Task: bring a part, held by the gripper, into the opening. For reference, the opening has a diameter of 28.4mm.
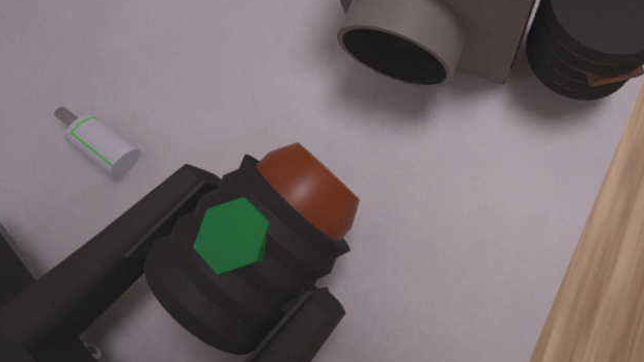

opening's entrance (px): (394, 59)
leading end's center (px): (329, 171)
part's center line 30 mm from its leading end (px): (231, 272)
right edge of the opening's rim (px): (444, 80)
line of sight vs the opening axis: 68°
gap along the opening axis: 32.1 mm
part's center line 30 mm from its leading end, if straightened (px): (275, 301)
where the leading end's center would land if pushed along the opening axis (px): (377, 55)
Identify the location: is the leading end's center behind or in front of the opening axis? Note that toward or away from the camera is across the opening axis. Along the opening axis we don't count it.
behind
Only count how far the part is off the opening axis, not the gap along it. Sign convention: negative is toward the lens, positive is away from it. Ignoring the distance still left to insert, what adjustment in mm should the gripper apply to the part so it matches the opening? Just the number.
-2.0
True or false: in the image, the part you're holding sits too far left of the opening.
True
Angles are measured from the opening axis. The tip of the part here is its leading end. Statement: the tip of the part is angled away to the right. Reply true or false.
true
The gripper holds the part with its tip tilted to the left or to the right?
The tip is tilted to the right.
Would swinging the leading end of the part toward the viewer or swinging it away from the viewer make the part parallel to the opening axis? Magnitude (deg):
away, 6°
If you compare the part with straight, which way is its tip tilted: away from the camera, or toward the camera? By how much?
Toward the camera, 6 degrees
